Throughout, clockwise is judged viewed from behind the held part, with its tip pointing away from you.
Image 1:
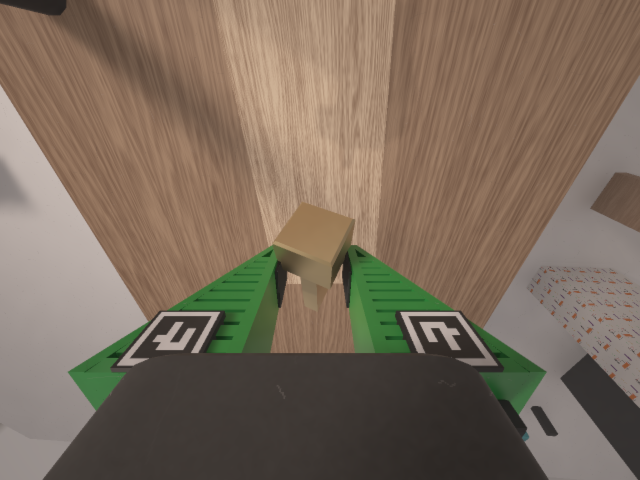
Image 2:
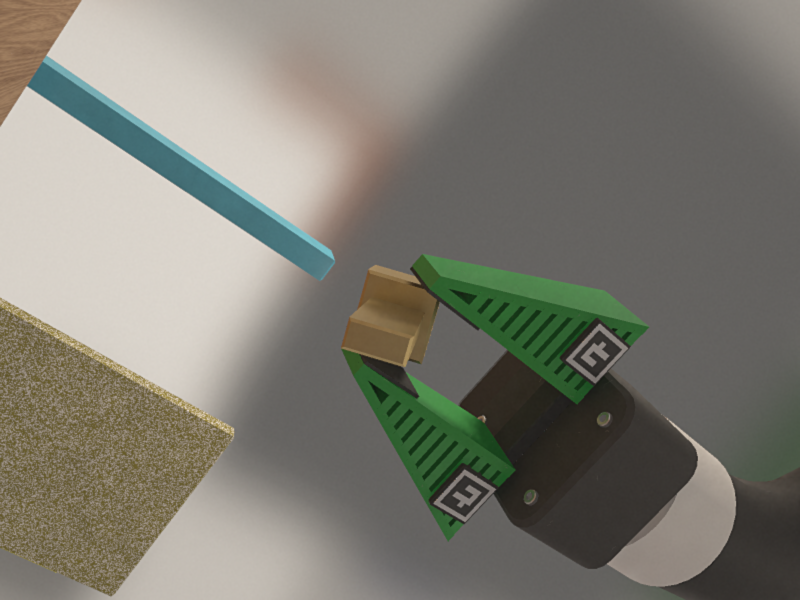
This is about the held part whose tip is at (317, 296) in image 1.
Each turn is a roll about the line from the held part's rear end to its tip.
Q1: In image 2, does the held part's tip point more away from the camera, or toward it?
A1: Toward
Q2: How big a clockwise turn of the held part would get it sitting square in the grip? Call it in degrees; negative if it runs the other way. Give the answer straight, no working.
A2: -25
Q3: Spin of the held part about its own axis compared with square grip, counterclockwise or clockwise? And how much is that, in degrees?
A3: 25 deg clockwise
